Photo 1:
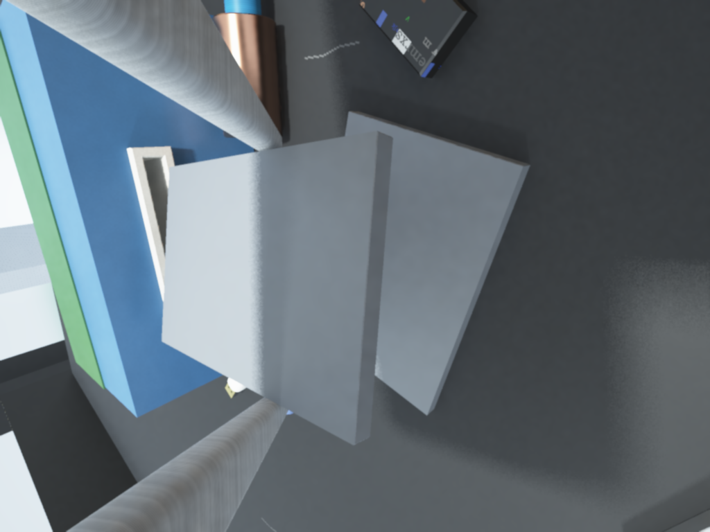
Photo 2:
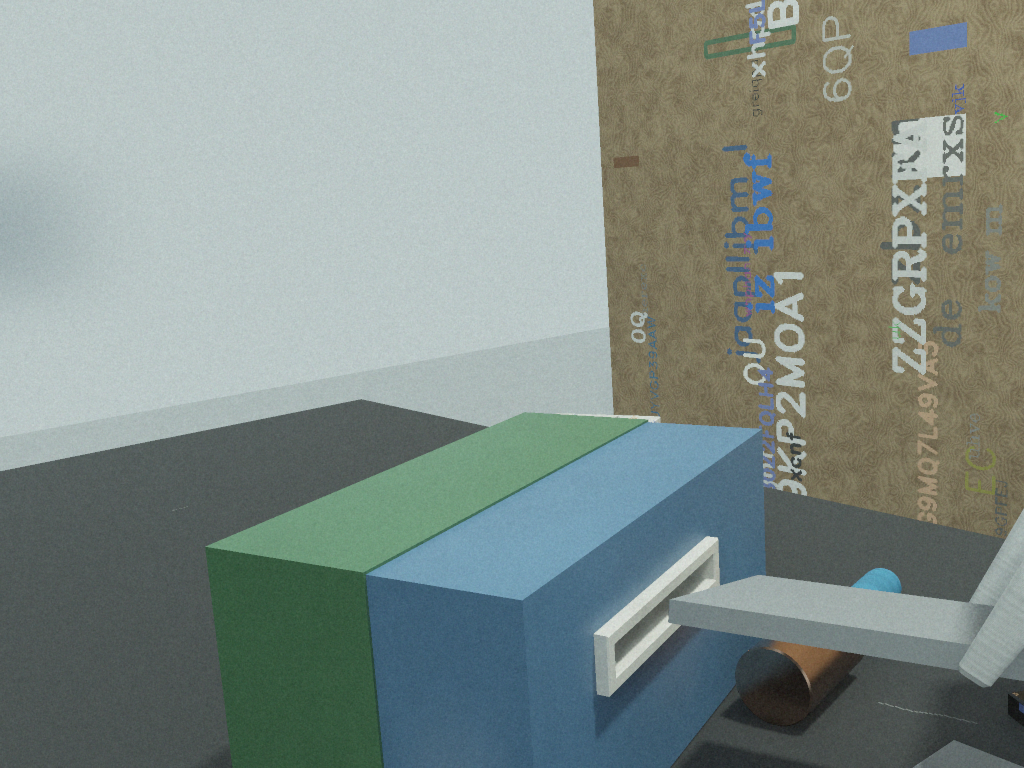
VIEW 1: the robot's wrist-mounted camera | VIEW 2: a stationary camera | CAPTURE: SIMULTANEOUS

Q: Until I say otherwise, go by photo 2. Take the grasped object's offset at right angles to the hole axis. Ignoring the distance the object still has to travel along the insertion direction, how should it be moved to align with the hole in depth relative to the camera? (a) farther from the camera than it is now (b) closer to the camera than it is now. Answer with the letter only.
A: a

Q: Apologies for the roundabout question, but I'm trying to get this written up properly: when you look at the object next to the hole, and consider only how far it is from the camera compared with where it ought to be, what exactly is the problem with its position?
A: It's too close to the camera

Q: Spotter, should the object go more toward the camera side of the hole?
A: No

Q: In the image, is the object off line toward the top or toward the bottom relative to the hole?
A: Toward the top

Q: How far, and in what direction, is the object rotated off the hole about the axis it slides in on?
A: 15 degrees clockwise
